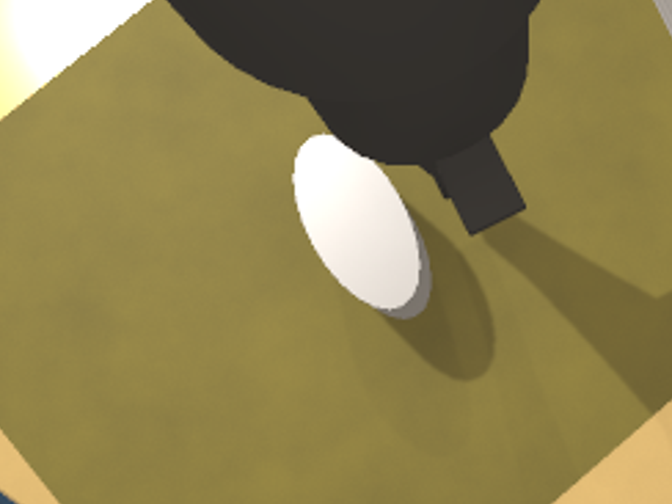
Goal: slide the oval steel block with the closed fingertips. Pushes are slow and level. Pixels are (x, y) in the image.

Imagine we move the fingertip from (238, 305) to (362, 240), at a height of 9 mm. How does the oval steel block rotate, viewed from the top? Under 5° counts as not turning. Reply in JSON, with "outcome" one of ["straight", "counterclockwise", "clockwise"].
{"outcome": "straight"}
